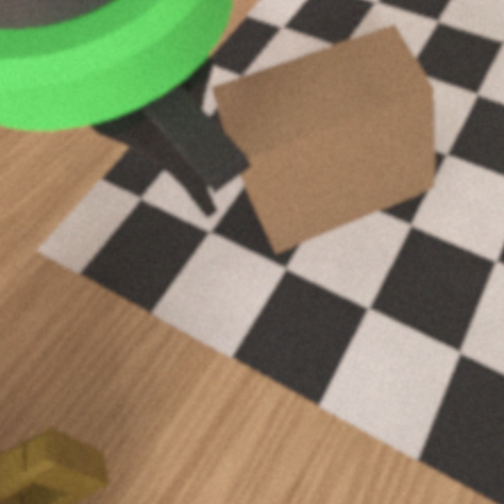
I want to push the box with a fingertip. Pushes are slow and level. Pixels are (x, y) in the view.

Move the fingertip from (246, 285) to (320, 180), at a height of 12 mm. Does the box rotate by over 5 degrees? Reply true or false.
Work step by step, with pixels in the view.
In the view, it goes mostly up.
The center of mass is at (333, 141). Projected to the push's height, it's at (341, 174).
The push's line passes left of the center of mass.
Pushing up, left of the center of mass, turns it clockwise.
Answer: true
